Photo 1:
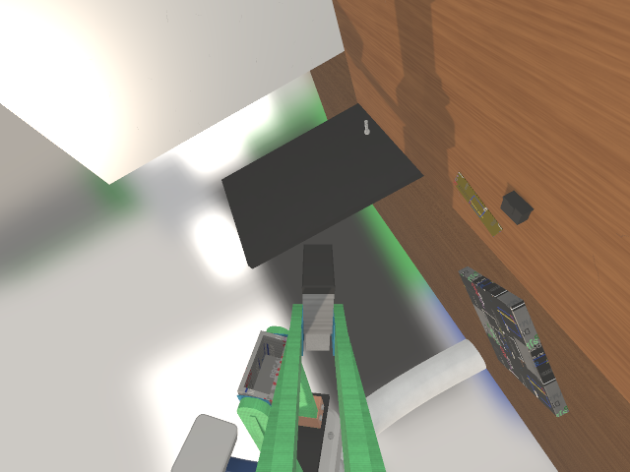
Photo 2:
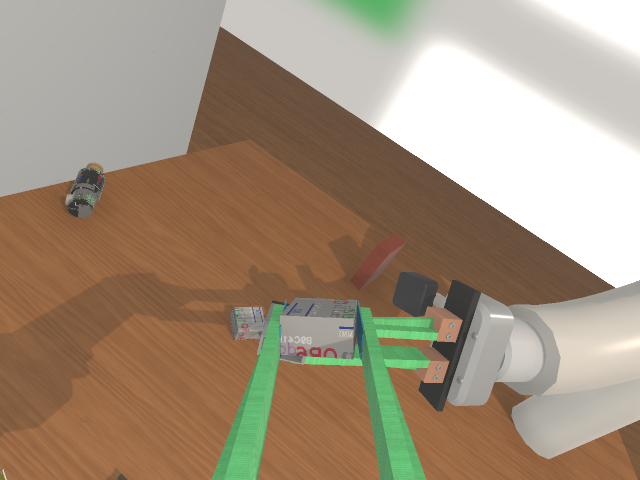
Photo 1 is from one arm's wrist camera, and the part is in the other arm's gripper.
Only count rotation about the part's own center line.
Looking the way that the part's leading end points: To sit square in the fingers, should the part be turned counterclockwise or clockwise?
Clockwise
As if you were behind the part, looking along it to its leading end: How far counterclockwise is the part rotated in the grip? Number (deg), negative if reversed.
2
